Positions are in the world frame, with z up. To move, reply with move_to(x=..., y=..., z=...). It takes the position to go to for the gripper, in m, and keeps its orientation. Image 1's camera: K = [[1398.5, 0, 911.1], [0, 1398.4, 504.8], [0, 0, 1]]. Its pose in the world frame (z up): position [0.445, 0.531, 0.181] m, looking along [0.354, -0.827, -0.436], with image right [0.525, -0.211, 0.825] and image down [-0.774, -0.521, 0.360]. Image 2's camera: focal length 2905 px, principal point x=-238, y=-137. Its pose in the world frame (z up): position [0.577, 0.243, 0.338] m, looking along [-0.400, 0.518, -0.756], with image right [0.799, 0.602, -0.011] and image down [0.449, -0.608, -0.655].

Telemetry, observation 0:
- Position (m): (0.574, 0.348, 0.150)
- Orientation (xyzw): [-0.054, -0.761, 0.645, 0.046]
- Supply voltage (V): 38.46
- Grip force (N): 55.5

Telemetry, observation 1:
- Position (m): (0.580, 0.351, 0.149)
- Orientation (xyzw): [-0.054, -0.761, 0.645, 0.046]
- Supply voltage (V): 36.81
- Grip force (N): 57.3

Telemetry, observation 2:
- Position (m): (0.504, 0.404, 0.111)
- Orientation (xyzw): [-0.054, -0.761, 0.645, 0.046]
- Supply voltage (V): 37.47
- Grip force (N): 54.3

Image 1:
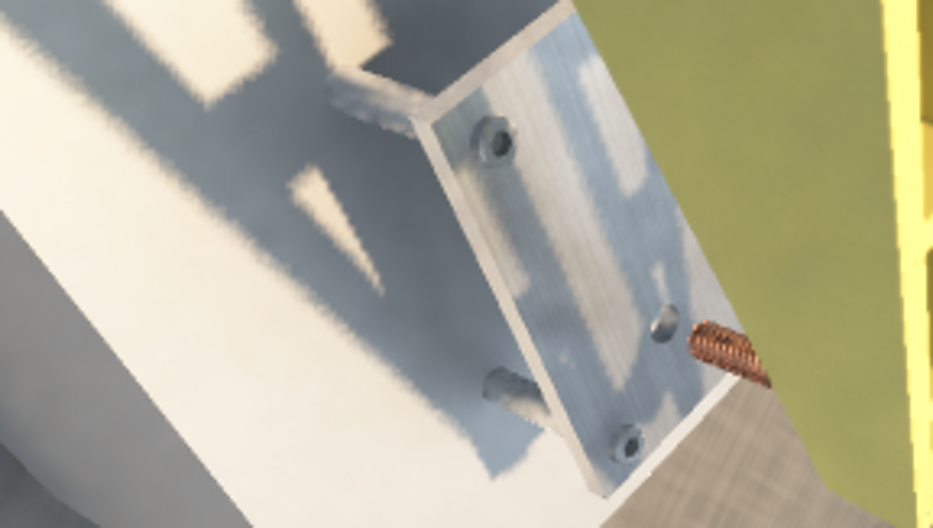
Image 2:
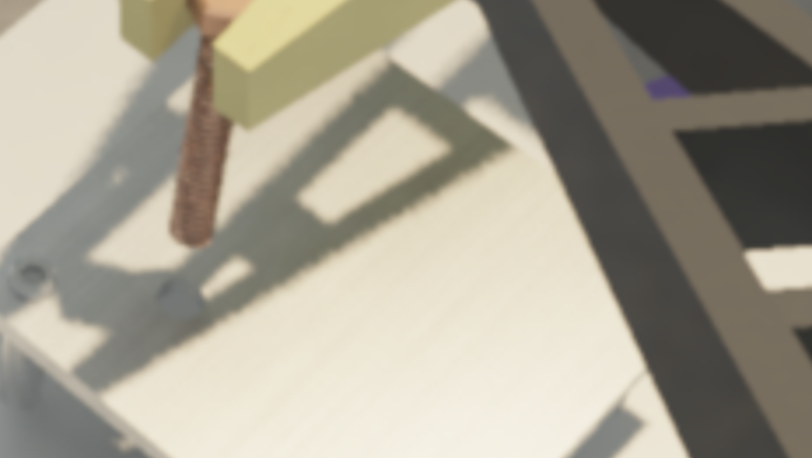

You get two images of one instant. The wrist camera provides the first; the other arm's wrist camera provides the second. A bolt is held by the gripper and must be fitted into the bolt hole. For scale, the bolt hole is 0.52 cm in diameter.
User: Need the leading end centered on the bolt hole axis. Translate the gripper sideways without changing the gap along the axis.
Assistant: move_to(x=0.505, y=0.401, z=0.111)

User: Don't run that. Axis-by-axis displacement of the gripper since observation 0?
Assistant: (-0.070, 0.056, -0.039)
